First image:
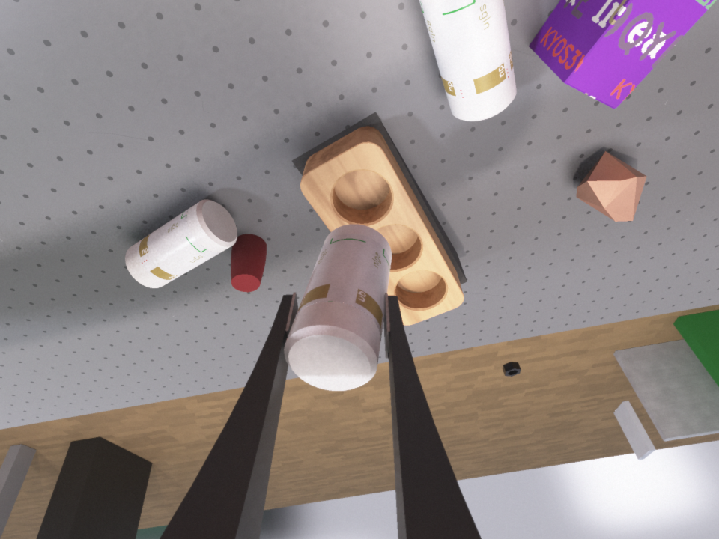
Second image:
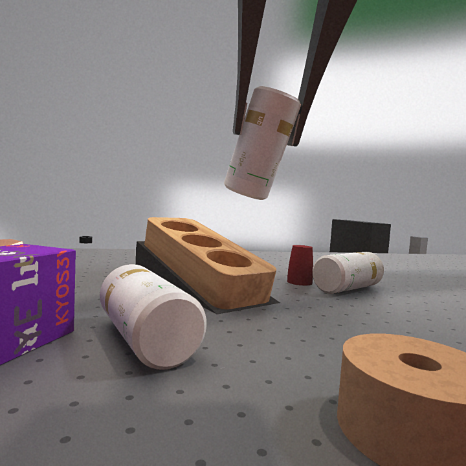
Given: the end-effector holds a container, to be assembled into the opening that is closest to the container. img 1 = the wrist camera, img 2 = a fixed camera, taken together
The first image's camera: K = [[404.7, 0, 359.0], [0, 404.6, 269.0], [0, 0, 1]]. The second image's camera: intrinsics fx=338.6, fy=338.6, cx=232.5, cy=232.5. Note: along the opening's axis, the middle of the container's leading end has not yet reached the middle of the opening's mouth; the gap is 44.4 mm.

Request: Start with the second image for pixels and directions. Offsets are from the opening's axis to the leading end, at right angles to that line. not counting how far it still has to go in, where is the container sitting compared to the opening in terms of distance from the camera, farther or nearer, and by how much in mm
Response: farther, 1.9 mm
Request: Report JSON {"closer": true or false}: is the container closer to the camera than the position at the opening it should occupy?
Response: {"closer": false}
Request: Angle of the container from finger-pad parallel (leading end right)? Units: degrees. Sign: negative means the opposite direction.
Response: -7.3
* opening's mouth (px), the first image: (362, 199)
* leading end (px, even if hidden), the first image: (357, 251)
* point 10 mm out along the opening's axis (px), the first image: (361, 208)
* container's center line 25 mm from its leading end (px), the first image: (348, 288)
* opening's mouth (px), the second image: (229, 257)
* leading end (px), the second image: (244, 193)
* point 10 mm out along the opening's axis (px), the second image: (232, 243)
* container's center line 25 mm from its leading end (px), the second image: (257, 155)
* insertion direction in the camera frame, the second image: [-0.19, 0.95, 0.25]
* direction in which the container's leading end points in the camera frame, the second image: [-0.32, 0.92, 0.25]
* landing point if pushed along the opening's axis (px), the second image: (231, 257)
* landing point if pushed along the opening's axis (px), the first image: (358, 202)
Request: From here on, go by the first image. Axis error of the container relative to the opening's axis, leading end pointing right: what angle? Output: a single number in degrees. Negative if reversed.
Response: 7.3
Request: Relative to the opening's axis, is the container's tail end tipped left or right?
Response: left
